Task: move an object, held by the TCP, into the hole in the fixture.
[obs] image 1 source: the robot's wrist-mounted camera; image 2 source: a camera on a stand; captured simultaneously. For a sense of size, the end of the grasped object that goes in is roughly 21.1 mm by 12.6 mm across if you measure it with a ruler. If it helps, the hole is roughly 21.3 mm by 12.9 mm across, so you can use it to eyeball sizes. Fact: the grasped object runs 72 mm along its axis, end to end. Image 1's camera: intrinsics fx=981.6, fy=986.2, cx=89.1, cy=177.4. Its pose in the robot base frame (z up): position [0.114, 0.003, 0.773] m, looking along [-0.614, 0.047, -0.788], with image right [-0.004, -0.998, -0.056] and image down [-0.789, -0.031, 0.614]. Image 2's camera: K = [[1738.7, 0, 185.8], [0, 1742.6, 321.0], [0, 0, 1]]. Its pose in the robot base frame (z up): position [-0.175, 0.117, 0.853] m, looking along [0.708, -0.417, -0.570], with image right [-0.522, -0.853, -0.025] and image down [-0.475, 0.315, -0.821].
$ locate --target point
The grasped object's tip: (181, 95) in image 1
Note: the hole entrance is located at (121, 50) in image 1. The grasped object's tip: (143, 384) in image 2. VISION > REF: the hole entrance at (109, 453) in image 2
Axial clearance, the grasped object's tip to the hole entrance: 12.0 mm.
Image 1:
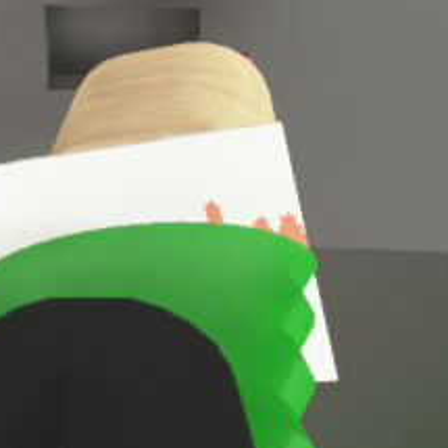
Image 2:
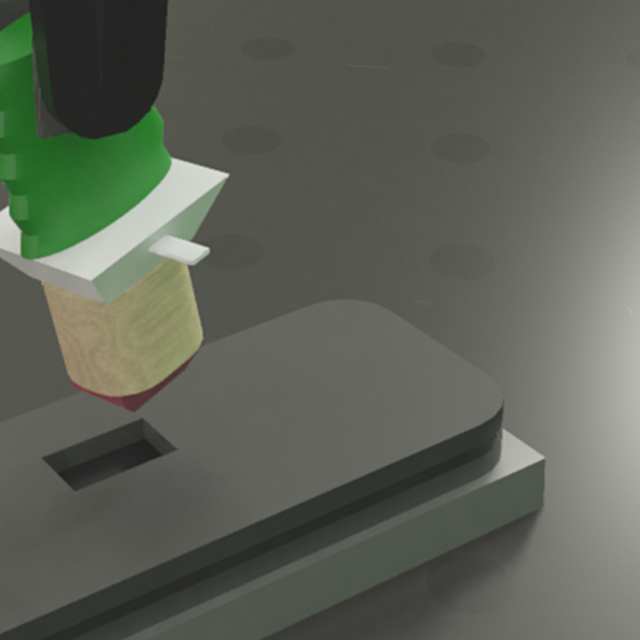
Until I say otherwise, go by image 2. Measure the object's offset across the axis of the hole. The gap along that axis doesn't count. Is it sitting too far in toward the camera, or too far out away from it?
Too far out away from it

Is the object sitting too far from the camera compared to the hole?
Yes

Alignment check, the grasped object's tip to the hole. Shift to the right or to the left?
left

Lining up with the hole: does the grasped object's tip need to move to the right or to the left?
left

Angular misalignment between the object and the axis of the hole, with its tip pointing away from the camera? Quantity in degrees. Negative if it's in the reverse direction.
4

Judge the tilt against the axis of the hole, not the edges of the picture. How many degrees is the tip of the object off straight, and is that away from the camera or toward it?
4°, away from the camera

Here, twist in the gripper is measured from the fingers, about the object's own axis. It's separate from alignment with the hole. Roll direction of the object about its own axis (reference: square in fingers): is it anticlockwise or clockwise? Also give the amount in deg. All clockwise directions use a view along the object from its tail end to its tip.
anticlockwise, 17°

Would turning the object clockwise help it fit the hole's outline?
Yes.

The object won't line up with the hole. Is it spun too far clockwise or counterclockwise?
It's spun 17° too far counterclockwise.
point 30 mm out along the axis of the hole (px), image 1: (114, 166)
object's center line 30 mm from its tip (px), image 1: (146, 231)
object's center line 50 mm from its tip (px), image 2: (82, 143)
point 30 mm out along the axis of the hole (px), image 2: (93, 310)
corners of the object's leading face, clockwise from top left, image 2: (101, 398), (152, 356), (185, 369), (134, 412)
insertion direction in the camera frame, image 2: [0.07, 0.86, 0.51]
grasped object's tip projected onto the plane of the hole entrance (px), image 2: (148, 439)
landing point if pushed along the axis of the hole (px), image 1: (179, 54)
